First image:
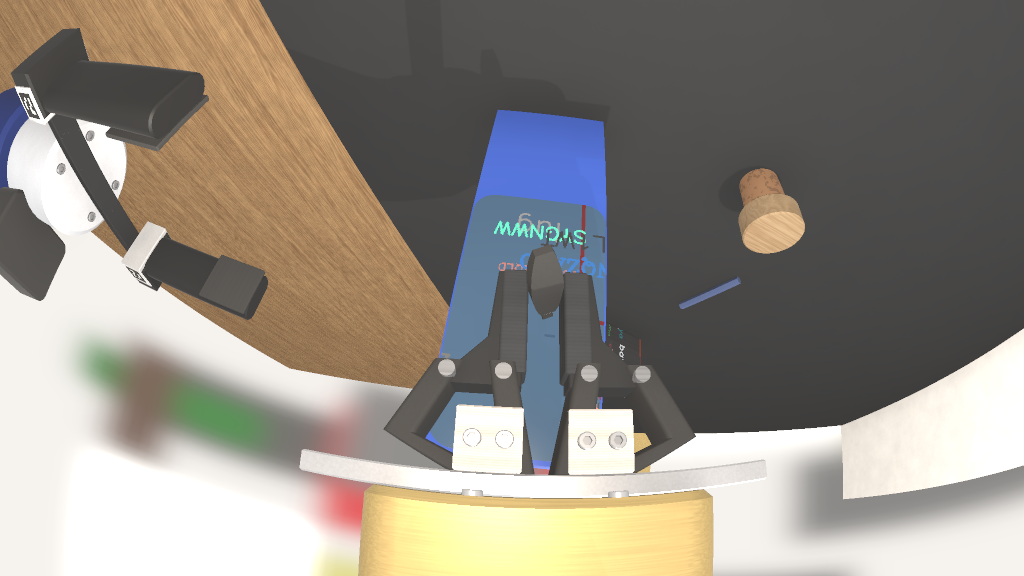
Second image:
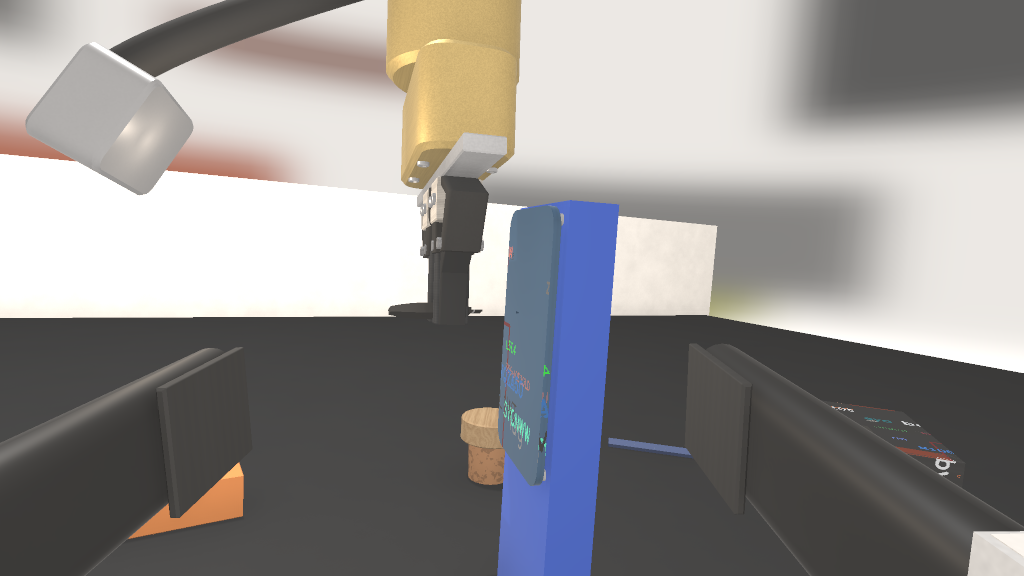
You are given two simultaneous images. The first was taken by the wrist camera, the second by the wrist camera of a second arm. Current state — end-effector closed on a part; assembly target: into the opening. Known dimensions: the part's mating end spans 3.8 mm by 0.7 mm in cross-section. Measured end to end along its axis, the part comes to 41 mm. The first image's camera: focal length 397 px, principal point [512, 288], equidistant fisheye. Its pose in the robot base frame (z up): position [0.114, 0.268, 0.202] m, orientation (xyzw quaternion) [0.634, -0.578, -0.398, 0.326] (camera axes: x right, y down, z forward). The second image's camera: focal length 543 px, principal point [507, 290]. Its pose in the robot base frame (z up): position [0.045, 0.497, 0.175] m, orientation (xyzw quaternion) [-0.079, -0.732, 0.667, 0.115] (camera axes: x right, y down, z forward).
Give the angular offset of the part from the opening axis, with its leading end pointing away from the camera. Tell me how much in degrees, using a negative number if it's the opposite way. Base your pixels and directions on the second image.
7

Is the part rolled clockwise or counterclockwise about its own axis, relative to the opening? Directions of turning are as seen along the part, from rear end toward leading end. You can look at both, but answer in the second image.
counterclockwise

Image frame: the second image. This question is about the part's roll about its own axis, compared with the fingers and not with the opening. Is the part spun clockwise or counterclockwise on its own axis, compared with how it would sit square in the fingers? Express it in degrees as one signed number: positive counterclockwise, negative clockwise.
20

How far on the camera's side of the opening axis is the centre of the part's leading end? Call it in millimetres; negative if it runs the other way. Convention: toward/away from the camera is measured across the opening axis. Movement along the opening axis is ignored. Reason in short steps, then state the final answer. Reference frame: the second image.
The second image: leading end at [480, 311], opening at [517, 312]
The first image: leading end at [547, 317], opening at [549, 335]
Let g be the gap along the axis, d the offset away from the second image's camera, and s the offset downward in the second image
s ≈ -0.1 mm
In the second image it looks 16.4 mm out along the axis: 0.96 g + 0.29 d = 16.4
In the first image it looks -2.5 mm across the axis (right is positive): 0.96 d - 0.29 s = -2.5
Solving: g = 17.9 mm, d = -2.6 mm
=> 2.6

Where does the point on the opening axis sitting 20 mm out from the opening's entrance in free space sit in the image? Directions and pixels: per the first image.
[555, 314]

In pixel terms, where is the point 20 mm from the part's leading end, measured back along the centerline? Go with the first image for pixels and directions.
[545, 289]

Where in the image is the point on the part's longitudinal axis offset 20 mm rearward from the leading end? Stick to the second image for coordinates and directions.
[437, 311]

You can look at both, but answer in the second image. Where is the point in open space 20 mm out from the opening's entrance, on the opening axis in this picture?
[475, 311]

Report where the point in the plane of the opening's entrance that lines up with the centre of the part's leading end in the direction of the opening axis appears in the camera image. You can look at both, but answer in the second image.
[519, 312]

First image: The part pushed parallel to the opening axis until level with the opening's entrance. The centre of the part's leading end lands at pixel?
[542, 336]
